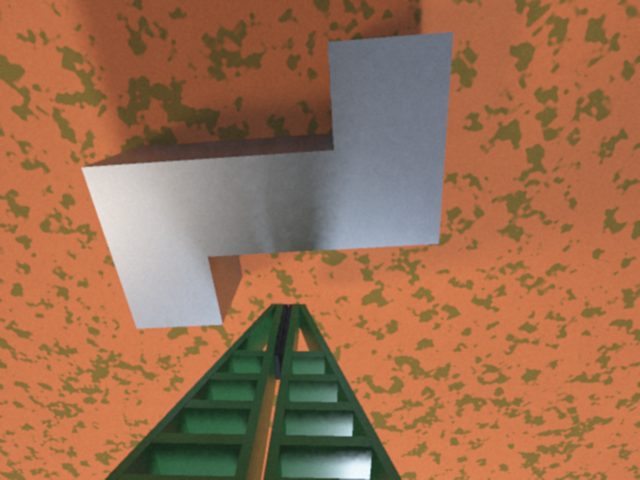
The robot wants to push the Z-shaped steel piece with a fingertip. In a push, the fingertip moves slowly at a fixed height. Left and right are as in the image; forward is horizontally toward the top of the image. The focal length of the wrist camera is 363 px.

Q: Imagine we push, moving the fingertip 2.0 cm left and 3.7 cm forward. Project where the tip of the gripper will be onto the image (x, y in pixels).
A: (197, 182)

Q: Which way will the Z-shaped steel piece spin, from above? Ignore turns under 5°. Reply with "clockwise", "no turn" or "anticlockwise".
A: clockwise
